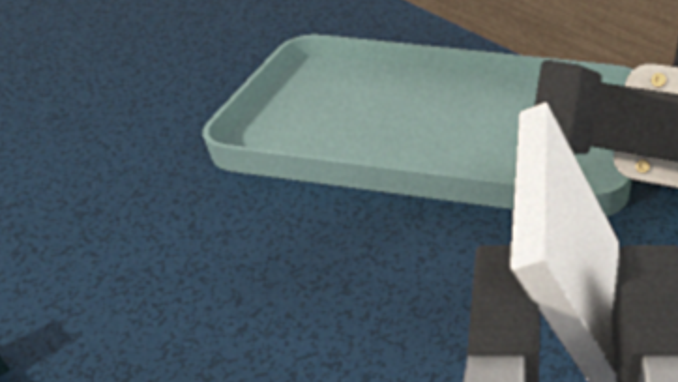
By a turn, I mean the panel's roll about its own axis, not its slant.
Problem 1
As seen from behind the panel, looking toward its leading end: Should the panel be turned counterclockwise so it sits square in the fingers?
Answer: no
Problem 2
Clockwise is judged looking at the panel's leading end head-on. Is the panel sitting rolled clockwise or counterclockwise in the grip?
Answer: clockwise
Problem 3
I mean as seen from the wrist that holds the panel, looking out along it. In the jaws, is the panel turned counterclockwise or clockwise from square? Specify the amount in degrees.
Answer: 24 degrees counterclockwise
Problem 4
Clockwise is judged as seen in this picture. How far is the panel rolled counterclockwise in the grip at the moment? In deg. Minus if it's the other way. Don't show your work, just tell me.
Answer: 24
